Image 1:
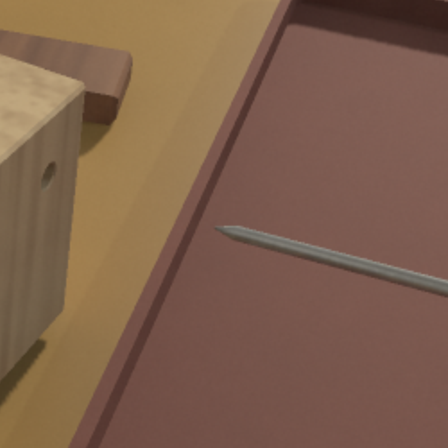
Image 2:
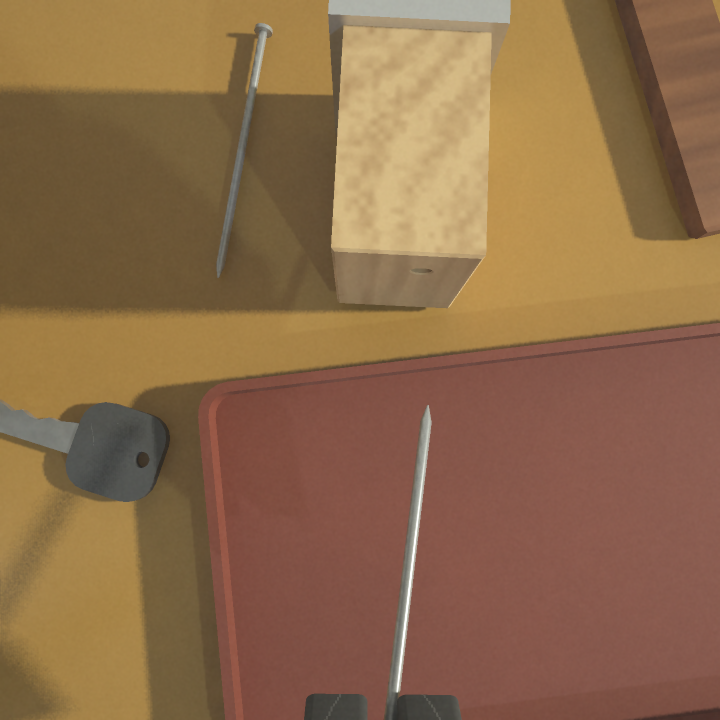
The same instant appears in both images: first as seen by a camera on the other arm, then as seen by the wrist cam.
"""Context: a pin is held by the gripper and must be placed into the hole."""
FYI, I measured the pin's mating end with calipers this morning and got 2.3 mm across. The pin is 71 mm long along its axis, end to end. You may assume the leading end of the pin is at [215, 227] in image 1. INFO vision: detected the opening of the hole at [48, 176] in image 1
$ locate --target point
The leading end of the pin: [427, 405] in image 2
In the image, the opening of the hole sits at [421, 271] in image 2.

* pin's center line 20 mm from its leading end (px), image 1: [339, 260]
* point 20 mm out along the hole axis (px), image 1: [163, 219]
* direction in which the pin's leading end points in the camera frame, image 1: [-0.81, -0.18, 0.56]
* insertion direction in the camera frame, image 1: [-0.87, -0.31, 0.39]
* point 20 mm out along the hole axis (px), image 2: [417, 368]
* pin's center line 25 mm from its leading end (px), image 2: [412, 533]
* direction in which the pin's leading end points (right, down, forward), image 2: [0.15, -0.94, 0.31]
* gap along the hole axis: 27.4 mm
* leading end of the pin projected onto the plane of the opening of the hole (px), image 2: [432, 271]
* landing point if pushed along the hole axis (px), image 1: [55, 168]
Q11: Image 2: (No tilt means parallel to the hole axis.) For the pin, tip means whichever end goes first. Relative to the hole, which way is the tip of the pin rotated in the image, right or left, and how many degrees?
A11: Right, 5 degrees
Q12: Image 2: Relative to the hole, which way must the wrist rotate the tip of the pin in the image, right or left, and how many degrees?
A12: Left, 5 degrees
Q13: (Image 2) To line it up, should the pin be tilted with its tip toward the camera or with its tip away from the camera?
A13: Tilt it 11° with its tip toward the camera.
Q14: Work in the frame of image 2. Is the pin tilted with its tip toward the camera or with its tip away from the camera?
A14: It's tilted 11° with its tip away from the camera.
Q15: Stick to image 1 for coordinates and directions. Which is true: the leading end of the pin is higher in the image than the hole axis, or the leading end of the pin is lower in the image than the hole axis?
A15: higher
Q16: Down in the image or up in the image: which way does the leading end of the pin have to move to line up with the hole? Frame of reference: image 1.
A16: down
